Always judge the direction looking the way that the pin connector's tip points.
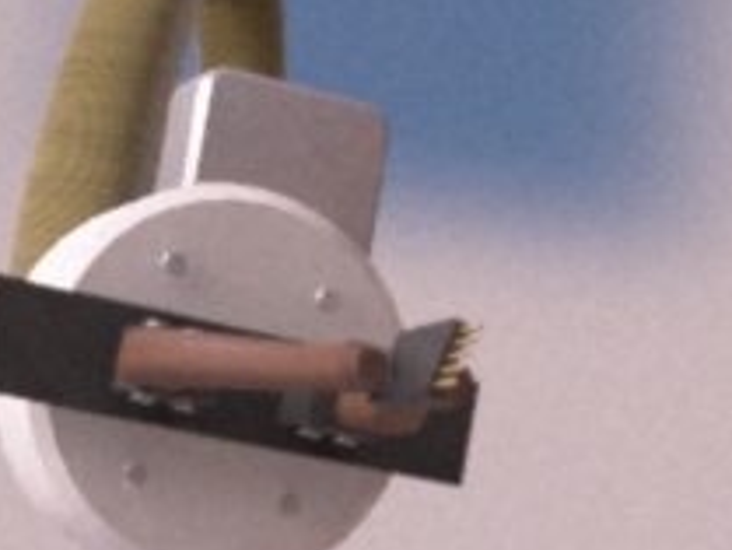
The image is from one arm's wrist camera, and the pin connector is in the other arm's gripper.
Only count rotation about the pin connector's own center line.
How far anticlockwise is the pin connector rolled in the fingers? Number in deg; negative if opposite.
18.8
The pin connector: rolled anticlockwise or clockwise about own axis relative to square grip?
Anticlockwise
